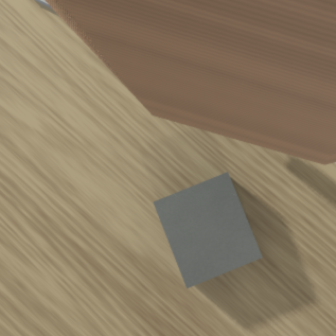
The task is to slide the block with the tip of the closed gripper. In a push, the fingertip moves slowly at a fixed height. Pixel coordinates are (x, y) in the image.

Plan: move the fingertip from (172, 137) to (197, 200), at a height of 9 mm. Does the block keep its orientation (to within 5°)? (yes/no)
yes
